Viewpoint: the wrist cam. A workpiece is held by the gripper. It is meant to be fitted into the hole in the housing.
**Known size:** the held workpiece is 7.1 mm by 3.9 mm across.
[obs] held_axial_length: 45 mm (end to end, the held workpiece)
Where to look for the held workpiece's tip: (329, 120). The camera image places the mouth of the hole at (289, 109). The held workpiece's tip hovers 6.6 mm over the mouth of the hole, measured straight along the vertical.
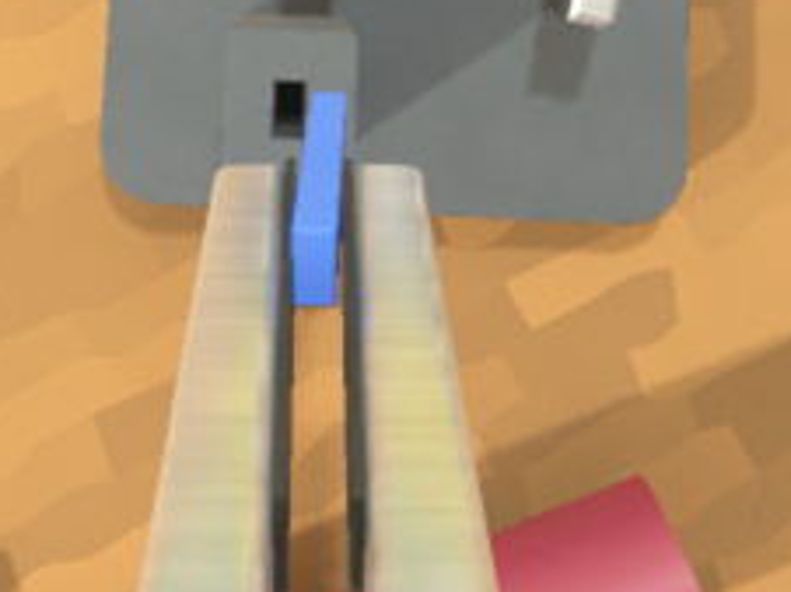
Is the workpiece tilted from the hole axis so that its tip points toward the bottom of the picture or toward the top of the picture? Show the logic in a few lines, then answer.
Tip at (329, 120)
30 mm back along its center line: (320, 206)
If it were straight, that would be at (335, 164)
The difference has a component of 42.7 px toward the bottom of the picture
At about 10.21 px/mm, that's 42.7 / 10.21 = 4.2 mm
Its back end leans asin(4.2 / 30) = 8° that way, so its tip points toward the top of the picture
Answer: Up
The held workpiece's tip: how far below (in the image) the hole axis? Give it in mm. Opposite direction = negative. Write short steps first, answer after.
Tip at (329, 120), hole at (289, 109)
Gap along the axis ≈ 6.6 mm
Pushed straight in, it lands at (328, 112)
Its miss has a component of 2.8 px toward the bottom of the picture
Scale that way ≈ 7.81 px/mm
Offset = 2.8 / 7.81 = 0.4 mm
Answer: 0.4
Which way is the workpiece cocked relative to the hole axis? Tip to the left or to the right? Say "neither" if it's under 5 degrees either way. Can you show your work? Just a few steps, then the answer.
Tip at (329, 120)
30 mm back along its center line: (320, 206)
If it were straight, that would be at (335, 164)
The difference has a component of 14.1 px to the left
At about 9.86 px/mm, that's 14.1 / 9.86 = 1.4 mm
Its back end leans asin(1.4 / 30) = 3° that way, so its tip points to the right
Answer: neither
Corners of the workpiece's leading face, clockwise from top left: (314, 91), (345, 92), (345, 148), (314, 148)
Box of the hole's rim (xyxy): [271, 79, 306, 139]
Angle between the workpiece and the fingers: 19 degrees
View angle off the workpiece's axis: 16 degrees
